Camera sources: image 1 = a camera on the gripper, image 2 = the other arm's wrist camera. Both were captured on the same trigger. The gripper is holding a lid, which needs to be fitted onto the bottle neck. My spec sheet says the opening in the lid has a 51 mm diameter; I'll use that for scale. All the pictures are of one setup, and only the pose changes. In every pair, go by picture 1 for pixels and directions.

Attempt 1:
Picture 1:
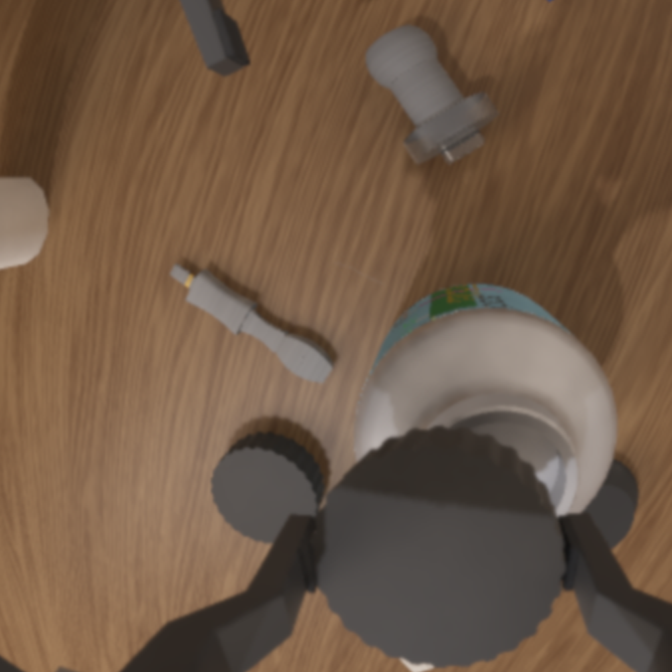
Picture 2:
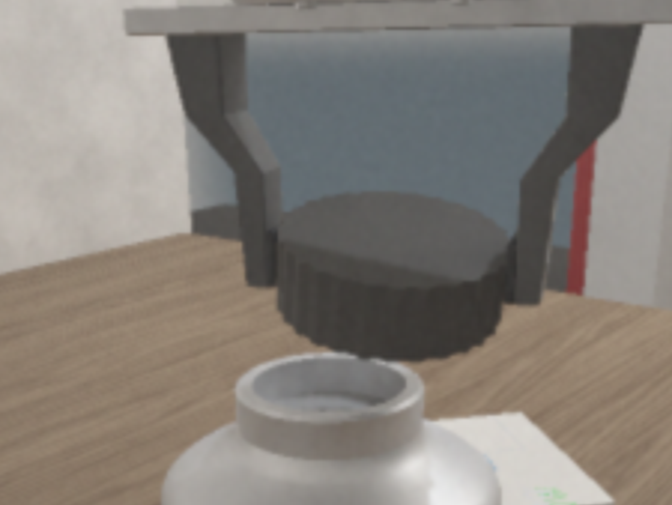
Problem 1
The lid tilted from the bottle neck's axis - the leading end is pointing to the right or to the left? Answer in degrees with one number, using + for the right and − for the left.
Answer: 6
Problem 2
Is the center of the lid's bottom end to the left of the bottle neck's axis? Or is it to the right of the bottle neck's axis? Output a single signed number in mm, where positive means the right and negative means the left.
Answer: -15.6
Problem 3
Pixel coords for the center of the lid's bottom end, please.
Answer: (444, 534)
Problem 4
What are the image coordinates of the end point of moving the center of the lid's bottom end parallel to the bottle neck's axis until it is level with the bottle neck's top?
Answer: (443, 489)

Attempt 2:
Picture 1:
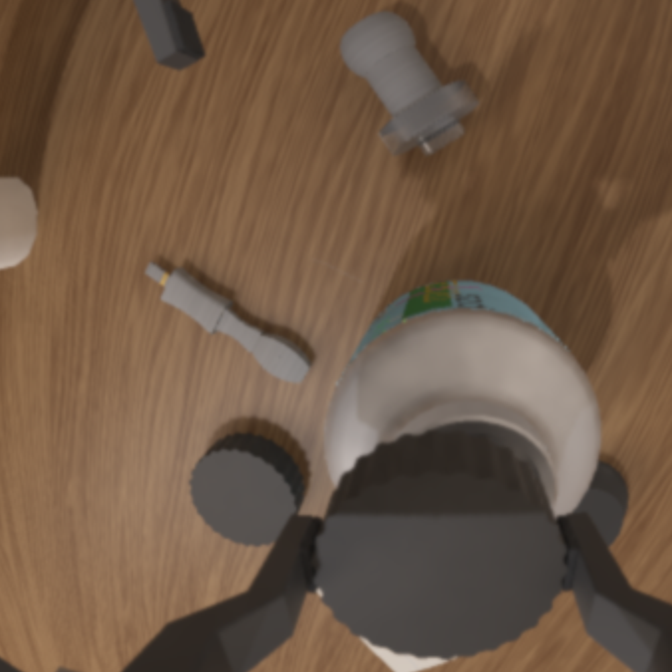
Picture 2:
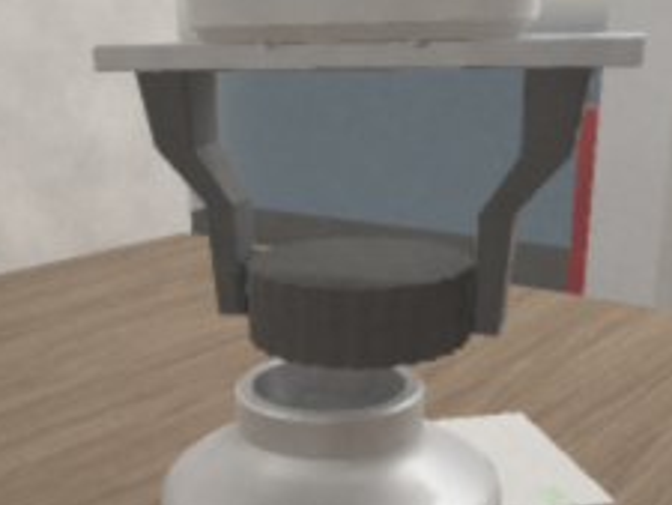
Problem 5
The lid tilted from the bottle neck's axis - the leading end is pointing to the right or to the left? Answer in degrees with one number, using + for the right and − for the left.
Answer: 0
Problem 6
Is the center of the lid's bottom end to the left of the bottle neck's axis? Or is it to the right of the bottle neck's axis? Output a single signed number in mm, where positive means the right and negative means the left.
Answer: -8.3
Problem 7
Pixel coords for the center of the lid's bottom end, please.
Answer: (439, 530)
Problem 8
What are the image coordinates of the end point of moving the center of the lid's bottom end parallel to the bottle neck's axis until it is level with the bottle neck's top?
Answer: (439, 500)

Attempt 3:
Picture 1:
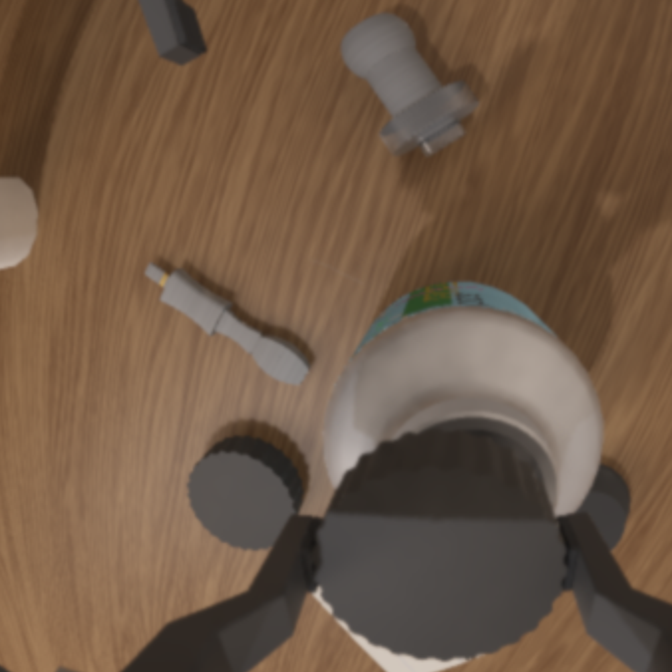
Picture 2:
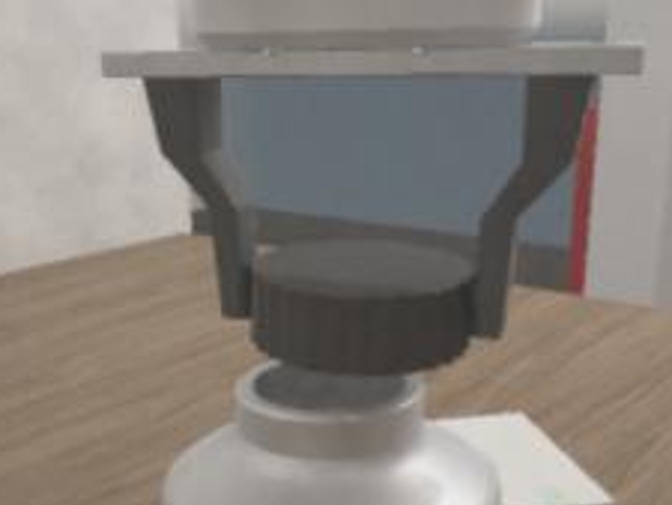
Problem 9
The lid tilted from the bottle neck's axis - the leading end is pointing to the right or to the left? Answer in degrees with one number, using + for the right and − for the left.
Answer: 2
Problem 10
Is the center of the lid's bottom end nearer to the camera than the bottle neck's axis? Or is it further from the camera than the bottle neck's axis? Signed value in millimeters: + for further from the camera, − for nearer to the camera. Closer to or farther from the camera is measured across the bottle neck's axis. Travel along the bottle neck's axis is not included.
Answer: 1.6
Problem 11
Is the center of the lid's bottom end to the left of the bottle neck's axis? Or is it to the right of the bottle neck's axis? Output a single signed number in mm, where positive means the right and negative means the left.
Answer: -8.0
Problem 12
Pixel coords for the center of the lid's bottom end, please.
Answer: (441, 531)
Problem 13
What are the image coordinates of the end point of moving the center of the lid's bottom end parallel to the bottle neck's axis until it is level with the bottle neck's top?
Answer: (440, 504)

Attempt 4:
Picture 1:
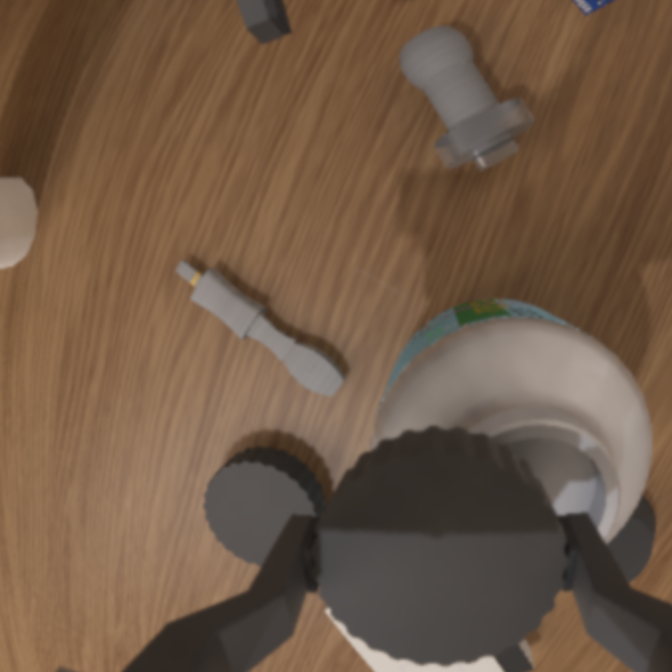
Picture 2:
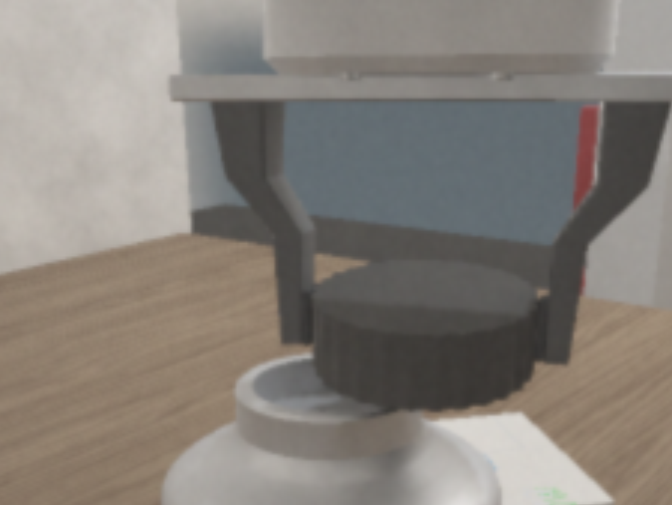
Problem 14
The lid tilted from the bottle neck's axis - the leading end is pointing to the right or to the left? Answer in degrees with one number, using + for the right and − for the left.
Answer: 0
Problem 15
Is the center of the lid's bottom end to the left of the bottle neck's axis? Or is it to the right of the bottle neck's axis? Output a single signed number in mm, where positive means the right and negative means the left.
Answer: -24.2
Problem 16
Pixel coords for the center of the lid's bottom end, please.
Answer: (440, 533)
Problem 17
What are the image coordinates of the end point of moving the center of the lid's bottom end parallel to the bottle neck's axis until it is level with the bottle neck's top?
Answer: (439, 520)
